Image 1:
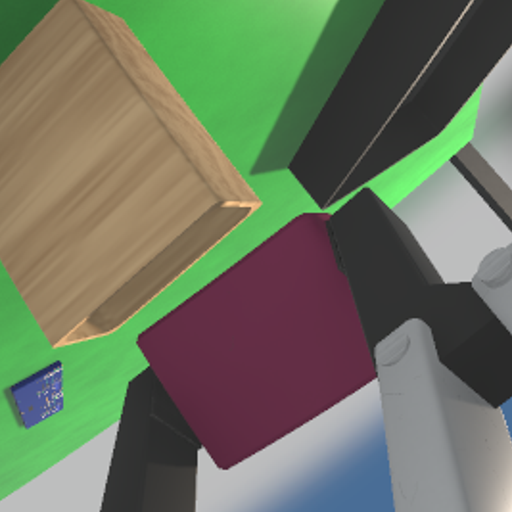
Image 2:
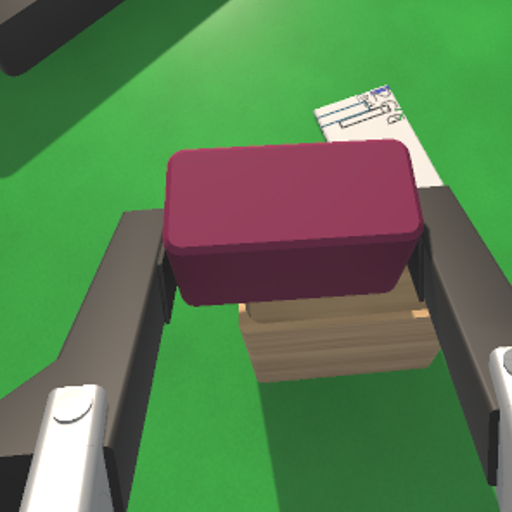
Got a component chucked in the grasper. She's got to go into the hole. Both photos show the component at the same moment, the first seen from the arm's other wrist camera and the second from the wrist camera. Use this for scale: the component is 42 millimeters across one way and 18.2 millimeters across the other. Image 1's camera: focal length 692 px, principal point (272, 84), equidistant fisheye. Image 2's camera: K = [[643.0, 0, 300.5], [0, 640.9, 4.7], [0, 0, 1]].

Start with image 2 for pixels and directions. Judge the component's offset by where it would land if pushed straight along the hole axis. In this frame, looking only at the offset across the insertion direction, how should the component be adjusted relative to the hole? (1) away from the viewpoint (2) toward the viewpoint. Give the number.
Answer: 1
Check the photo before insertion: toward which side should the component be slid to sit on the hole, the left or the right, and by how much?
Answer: The right, 12.4 mm
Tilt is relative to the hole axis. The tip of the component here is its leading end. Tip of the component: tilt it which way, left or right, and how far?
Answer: 3° to the right
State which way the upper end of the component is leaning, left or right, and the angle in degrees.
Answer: Right, 3 degrees
